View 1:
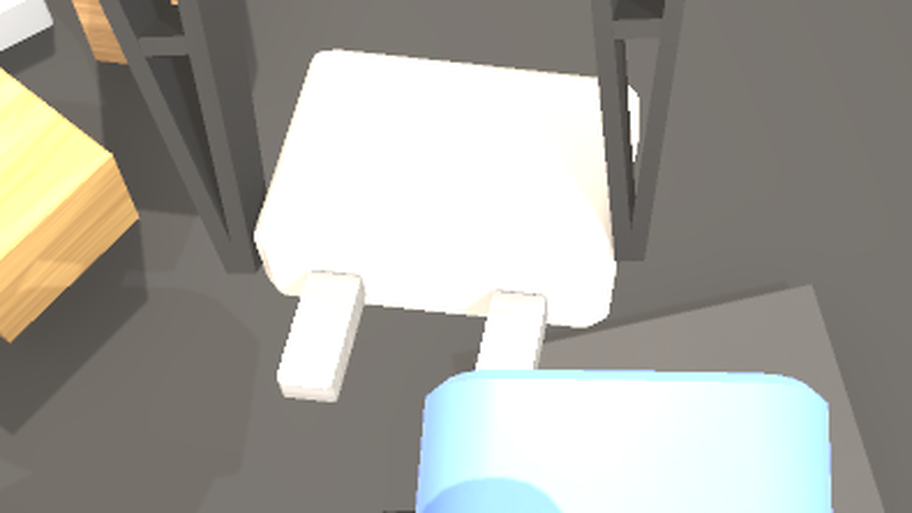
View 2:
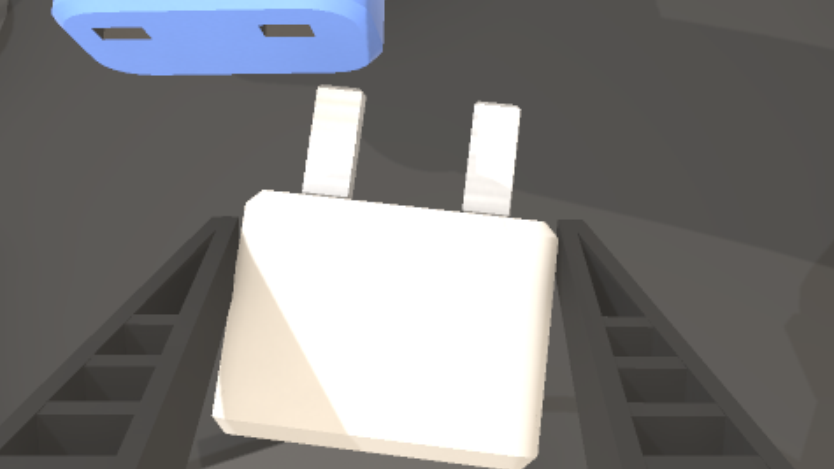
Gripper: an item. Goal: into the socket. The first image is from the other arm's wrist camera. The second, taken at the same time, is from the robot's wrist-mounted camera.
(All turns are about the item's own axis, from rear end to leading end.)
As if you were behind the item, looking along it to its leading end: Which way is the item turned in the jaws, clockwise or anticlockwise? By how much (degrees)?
5° anticlockwise
